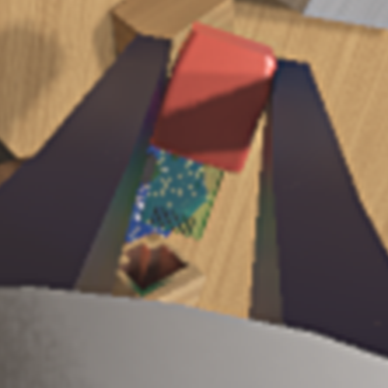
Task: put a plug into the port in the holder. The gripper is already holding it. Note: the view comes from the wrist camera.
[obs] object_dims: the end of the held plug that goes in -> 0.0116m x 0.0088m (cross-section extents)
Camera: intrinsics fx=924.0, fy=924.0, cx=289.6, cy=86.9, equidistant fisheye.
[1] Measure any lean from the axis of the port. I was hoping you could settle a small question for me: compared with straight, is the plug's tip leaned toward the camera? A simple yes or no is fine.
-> Yes
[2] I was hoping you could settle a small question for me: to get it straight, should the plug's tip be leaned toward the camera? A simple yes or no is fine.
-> No
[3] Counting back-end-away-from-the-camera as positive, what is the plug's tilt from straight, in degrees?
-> 20.6 degrees
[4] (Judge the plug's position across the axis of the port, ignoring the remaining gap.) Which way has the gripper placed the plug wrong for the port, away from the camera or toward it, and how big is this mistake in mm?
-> Away from the camera, 2 mm.
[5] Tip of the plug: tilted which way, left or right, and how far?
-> 2.7° to the left
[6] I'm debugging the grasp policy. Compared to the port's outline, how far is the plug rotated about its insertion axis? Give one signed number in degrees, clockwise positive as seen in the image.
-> 52.4°
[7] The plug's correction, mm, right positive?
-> -1 mm
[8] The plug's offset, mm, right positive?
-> 1 mm
